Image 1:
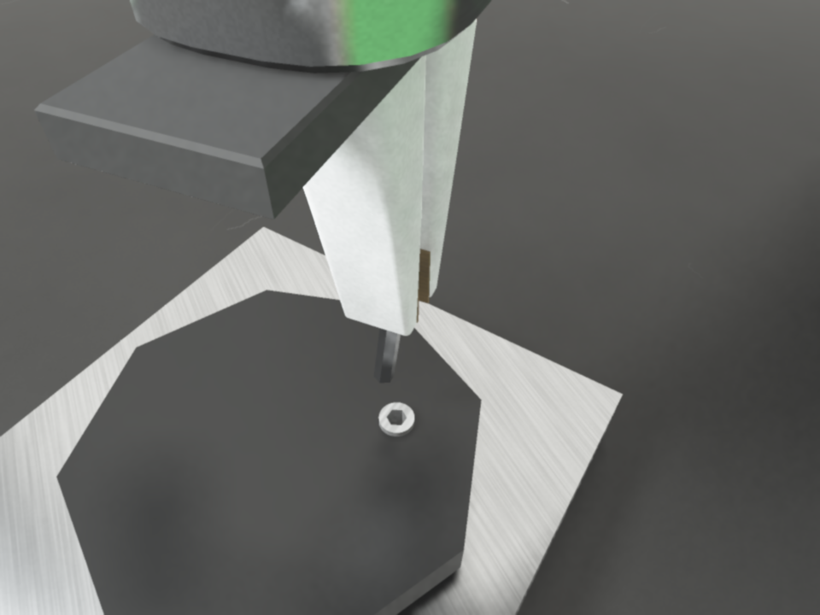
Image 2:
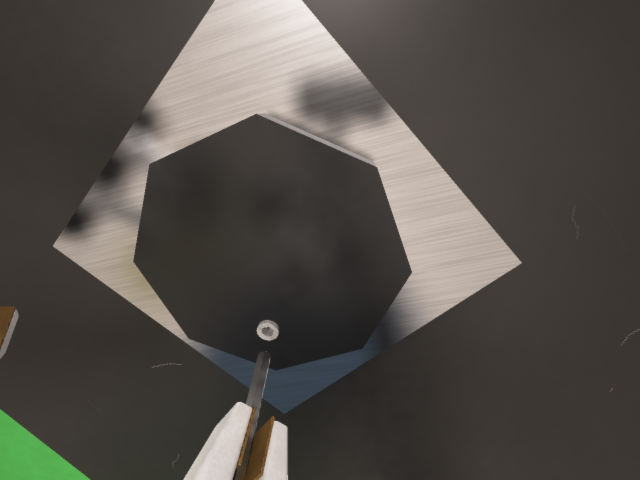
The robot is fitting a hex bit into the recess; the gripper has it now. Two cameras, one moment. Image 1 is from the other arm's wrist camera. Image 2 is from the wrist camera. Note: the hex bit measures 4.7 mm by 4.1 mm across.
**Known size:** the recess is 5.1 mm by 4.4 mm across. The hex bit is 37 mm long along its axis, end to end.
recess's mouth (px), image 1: (396, 417)
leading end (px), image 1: (383, 376)
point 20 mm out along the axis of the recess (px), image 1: (396, 367)
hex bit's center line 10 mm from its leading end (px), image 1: (387, 347)
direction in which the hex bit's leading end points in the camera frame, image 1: [-0.12, 0.72, 0.68]
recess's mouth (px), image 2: (267, 331)
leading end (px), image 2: (264, 354)
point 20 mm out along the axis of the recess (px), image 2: (253, 374)
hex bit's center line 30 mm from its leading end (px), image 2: (241, 454)
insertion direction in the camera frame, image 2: [0.08, -0.40, 0.92]
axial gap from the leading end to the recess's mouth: 14 mm
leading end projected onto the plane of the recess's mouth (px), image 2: (273, 327)
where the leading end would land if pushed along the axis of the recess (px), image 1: (384, 410)

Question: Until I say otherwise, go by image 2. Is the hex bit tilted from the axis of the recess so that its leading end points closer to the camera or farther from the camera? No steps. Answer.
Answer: closer

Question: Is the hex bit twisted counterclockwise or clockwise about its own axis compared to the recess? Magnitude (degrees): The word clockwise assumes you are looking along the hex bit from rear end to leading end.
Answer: counterclockwise, 9.7°

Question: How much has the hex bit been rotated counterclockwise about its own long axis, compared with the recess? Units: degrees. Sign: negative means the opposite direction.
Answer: 9.7

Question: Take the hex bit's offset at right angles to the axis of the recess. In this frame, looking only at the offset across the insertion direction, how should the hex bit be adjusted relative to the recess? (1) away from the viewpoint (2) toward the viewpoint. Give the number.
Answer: 1

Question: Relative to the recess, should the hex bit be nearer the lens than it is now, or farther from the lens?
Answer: Farther

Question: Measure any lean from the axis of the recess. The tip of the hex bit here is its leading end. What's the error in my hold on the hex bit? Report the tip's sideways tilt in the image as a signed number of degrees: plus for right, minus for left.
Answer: -4.0°

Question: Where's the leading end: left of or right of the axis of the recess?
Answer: right
